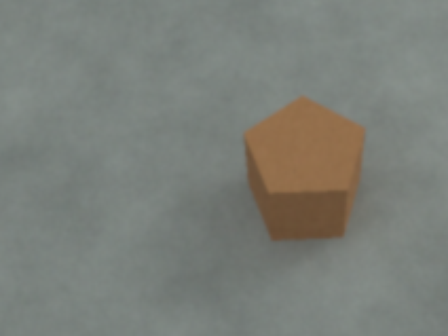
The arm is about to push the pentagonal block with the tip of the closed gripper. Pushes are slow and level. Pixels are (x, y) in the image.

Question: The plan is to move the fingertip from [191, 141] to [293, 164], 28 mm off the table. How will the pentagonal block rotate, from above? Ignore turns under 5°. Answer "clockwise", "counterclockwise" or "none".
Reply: none
